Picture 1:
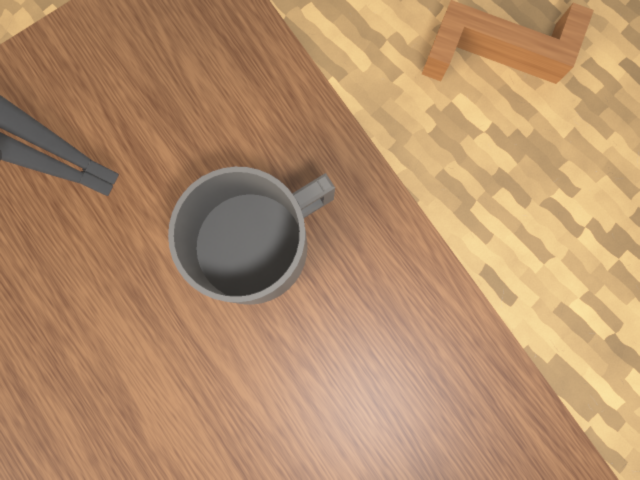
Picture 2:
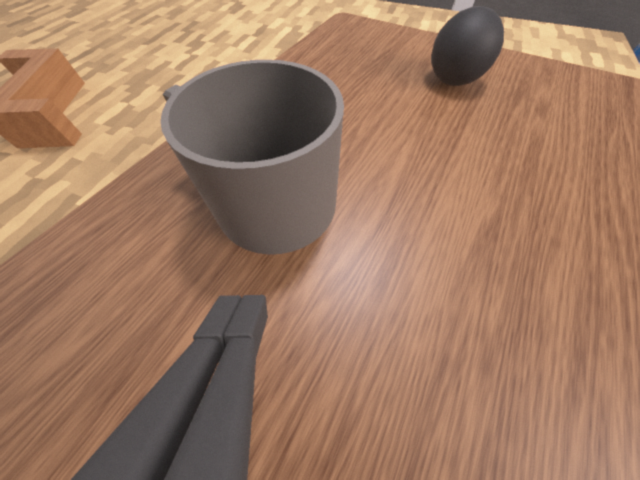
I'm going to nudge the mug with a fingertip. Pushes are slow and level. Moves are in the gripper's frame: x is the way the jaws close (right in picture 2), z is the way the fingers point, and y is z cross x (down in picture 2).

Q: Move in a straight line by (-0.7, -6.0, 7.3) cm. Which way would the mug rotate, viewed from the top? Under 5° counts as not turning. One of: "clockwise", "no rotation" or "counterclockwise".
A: no rotation
